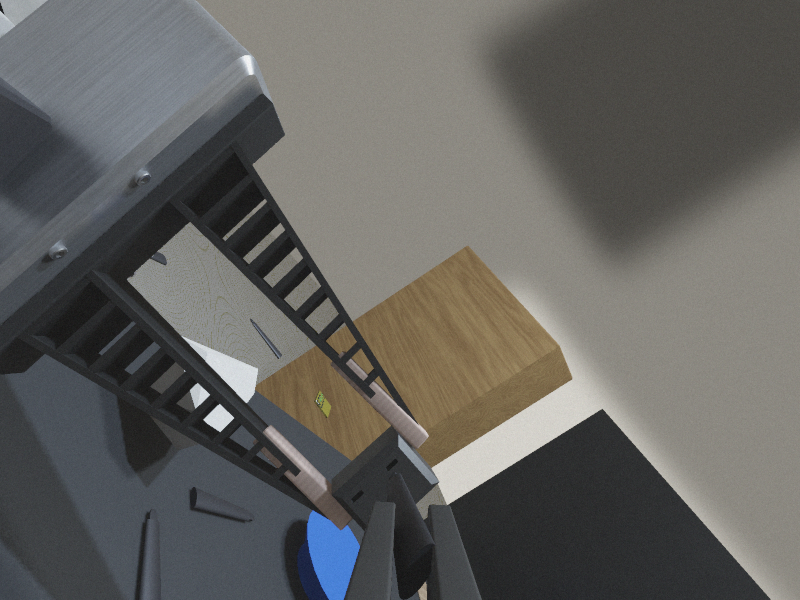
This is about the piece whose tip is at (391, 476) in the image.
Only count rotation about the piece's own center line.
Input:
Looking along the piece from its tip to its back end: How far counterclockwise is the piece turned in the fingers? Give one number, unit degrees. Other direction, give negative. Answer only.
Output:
30

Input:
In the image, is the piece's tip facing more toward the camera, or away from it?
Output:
away

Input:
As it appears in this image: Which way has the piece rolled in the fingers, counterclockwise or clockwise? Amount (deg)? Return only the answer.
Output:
30° clockwise

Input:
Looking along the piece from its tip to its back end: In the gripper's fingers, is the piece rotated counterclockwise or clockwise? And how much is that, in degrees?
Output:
30° counterclockwise
